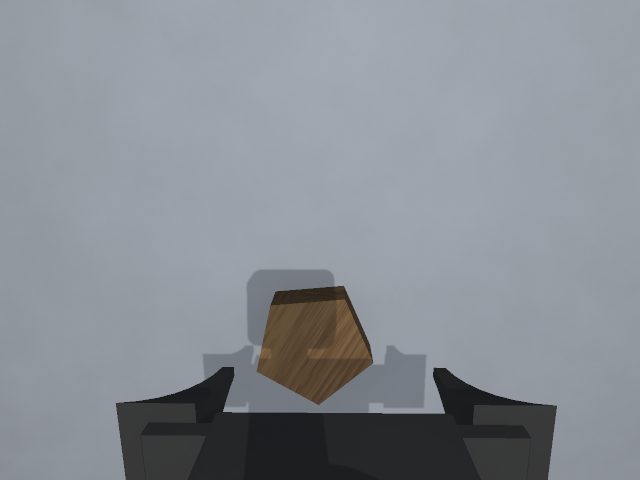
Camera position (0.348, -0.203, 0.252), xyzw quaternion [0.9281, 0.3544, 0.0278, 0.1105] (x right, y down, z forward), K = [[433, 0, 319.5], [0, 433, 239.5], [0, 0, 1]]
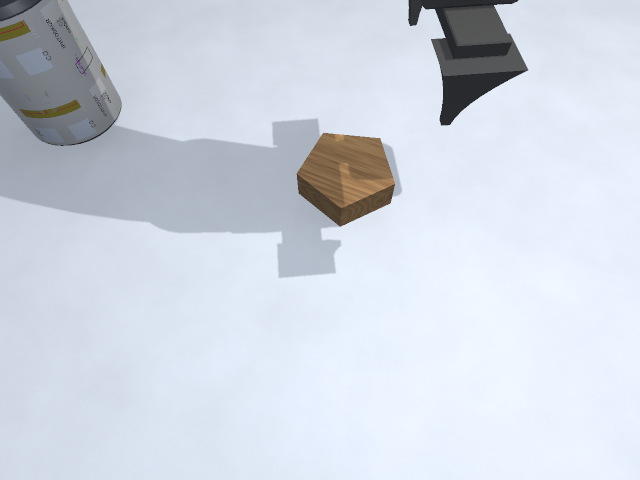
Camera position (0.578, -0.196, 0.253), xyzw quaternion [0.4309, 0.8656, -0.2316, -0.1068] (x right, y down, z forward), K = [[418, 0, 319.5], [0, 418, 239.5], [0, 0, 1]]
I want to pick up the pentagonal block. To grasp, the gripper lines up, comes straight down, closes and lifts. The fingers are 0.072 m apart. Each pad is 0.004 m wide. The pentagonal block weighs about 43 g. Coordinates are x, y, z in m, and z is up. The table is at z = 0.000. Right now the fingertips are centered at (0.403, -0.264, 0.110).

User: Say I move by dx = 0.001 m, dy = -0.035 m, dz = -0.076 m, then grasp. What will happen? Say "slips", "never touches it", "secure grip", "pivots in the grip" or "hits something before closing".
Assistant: never touches it

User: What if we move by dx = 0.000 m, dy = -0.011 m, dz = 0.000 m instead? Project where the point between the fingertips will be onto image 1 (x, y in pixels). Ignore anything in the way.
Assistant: (312, 391)

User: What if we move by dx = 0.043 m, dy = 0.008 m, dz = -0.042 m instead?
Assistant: (412, 369)
